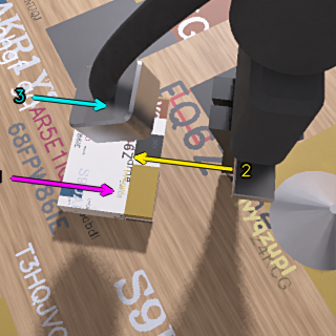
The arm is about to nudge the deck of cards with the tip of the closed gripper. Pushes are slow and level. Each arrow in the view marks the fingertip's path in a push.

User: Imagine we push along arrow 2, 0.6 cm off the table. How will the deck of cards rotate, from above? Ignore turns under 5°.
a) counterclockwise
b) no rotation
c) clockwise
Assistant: b
